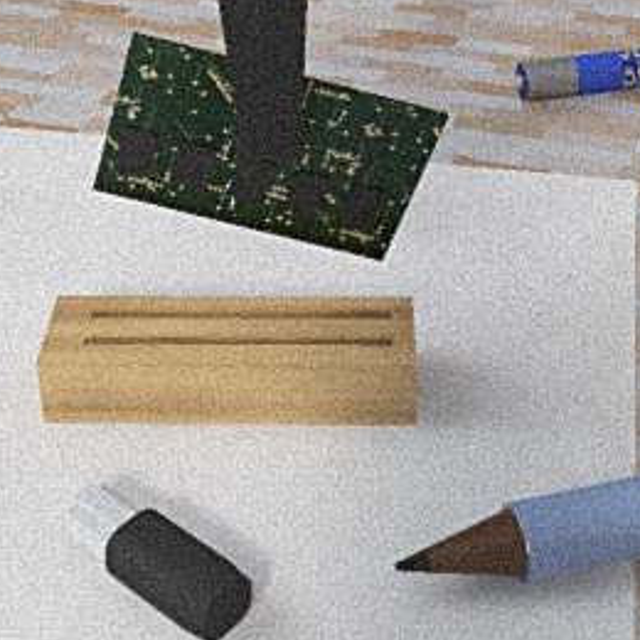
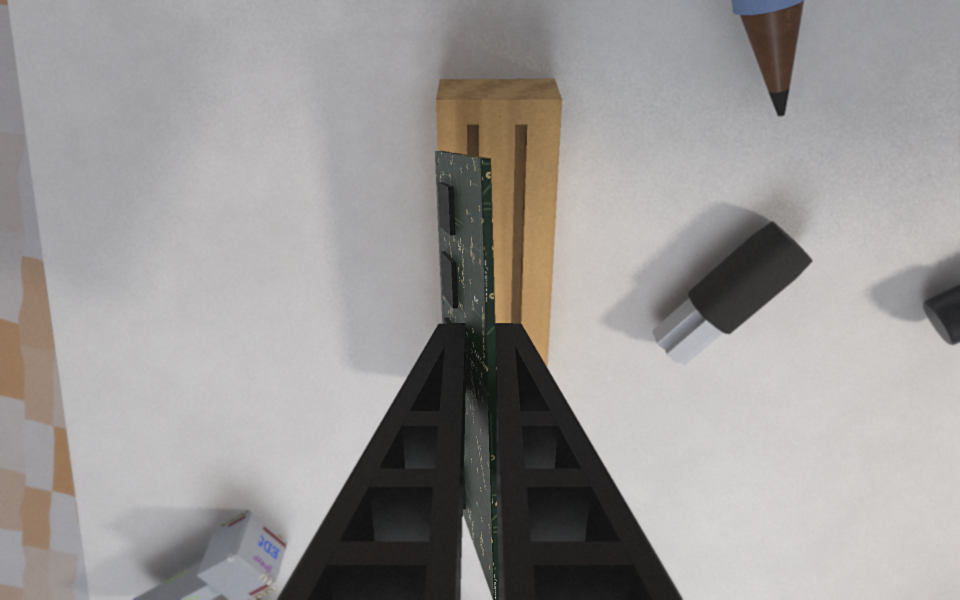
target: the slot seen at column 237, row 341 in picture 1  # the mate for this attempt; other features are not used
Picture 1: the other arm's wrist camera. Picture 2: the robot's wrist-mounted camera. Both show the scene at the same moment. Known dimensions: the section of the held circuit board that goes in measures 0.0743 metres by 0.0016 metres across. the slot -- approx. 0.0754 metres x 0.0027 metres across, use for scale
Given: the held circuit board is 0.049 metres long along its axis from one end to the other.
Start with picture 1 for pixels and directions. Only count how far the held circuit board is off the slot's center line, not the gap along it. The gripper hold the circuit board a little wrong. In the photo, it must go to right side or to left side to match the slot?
Left side
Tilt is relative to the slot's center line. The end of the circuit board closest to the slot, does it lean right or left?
It leans left.
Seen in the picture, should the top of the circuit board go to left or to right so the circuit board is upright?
left
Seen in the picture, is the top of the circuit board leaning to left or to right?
right
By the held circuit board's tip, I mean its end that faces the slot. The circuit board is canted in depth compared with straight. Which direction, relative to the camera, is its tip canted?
Away from the camera
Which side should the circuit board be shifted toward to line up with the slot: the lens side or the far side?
the lens side
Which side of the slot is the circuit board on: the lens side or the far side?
the far side
